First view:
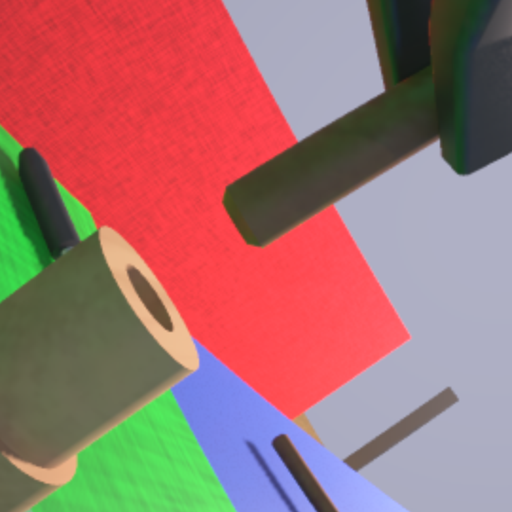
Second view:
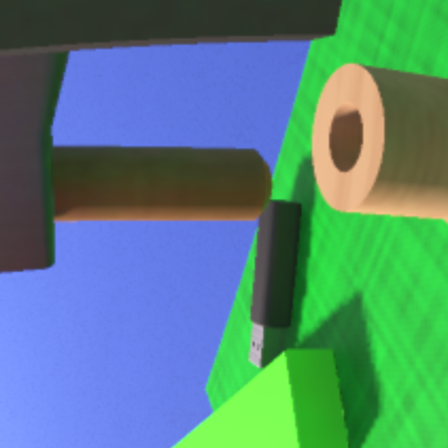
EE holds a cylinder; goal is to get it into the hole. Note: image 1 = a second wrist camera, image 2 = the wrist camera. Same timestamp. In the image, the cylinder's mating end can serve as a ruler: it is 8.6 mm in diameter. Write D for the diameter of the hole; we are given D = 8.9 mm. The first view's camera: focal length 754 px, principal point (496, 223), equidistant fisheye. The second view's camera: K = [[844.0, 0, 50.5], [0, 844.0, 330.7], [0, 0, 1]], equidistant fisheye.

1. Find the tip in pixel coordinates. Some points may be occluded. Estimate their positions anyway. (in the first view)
(234, 223)

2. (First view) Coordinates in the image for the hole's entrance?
(149, 297)

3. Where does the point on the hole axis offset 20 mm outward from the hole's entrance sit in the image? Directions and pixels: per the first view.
(298, 196)

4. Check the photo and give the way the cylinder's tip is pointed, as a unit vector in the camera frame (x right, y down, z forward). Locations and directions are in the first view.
[-0.81, 0.53, -0.26]

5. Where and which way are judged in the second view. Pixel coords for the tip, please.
(263, 184)

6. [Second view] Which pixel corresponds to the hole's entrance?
(345, 137)

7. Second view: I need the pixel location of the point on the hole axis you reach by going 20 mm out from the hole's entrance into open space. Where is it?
(197, 123)

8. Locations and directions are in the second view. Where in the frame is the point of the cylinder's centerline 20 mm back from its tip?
(97, 183)

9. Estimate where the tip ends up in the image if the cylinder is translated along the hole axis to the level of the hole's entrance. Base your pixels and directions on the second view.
(350, 191)

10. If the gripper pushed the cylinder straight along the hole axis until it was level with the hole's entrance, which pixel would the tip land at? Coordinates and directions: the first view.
(152, 280)

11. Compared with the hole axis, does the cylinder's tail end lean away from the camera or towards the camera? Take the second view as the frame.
away

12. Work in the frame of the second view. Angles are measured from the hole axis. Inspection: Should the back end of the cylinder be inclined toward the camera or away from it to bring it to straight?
The back end should be inclined 2° toward the camera.

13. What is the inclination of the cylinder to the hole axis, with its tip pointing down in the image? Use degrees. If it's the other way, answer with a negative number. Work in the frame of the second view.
-3

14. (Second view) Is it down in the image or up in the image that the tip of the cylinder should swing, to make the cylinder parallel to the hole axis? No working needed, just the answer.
down

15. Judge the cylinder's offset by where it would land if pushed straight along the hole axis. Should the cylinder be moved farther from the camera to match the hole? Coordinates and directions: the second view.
Yes

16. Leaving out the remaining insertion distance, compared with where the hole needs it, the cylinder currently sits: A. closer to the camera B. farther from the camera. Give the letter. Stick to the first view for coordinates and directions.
B
